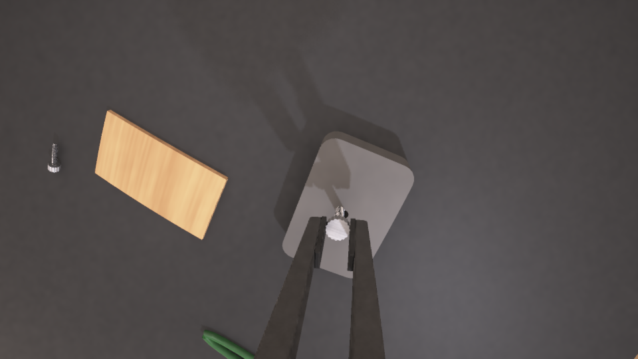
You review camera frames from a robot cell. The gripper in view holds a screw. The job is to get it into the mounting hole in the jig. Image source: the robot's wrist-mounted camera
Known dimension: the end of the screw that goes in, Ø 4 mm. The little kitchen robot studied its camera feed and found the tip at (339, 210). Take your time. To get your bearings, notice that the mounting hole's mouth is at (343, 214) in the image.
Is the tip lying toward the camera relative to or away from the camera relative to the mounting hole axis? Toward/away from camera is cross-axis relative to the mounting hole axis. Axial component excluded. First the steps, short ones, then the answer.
Tip at (339, 210), mounting hole at (343, 214)
Gap along the axis ≈ 0.2 mm
Pushed straight in, it lands at (339, 209)
Its miss has a component of 4.2 px toward the camera
Scale that way ≈ 2.03 px/mm
Offset = 4.2 / 2.03 = 2.1 mm
Answer: toward
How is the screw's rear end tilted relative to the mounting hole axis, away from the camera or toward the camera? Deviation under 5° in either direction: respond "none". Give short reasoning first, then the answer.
If it were straight, the screw would be seen about 27° from end-on
It's seen about 25° from end-on
Its rear end leans 27 - 25 = 2° toward the camera, so its tip points away from the camera
Answer: none
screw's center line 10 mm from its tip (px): (338, 220)
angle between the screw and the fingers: 3°
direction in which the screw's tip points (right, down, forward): [0.11, -0.33, 0.94]
